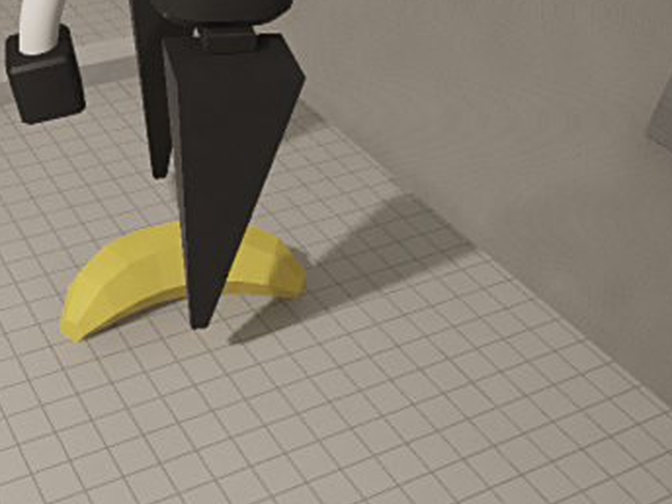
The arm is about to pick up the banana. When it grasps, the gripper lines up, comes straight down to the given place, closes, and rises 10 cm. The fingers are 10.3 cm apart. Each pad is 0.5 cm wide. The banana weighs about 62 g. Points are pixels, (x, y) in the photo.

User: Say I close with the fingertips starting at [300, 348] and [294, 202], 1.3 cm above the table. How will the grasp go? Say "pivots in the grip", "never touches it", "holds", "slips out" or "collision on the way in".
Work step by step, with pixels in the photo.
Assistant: Way in: clear.
The fingers overlap it by 0.4 cm from their tips.
They meet a corner or a slope.
That's too steep for friction to hold.
Answer: slips out
